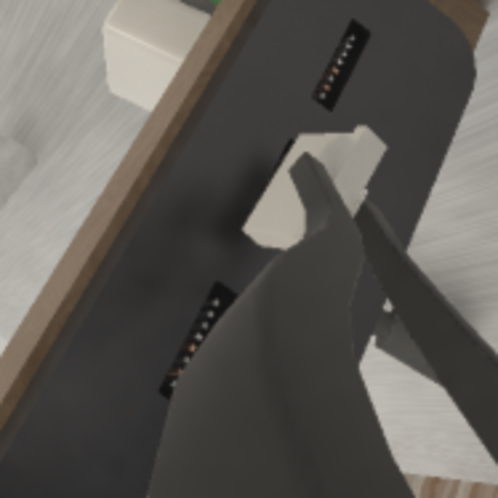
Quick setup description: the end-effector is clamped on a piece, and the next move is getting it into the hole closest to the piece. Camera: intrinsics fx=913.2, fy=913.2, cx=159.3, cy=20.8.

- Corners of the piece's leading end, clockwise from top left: (299, 133), (317, 150), (260, 246), (241, 229)
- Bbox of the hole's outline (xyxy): [240, 137, 311, 248]
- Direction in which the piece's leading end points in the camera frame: [-0.46, 0.13, 0.88]
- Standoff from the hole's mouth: 6.3 mm
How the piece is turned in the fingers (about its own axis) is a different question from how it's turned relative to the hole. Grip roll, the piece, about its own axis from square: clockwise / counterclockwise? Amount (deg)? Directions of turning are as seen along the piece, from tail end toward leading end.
Clockwise, 1°
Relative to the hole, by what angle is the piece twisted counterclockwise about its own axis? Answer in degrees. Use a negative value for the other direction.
-2
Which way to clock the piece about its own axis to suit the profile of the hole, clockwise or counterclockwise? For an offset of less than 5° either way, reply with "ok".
ok
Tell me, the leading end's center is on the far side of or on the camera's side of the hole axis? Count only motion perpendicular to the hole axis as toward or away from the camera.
Camera's side
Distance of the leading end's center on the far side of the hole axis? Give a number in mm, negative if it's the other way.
-3.1
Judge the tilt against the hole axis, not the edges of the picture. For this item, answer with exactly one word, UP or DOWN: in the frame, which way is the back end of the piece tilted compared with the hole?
DOWN
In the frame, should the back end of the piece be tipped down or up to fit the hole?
up
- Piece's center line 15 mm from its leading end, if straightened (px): (331, 173)
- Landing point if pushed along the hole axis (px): (261, 194)
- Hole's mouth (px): (277, 191)
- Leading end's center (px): (280, 188)
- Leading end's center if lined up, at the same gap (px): (296, 185)
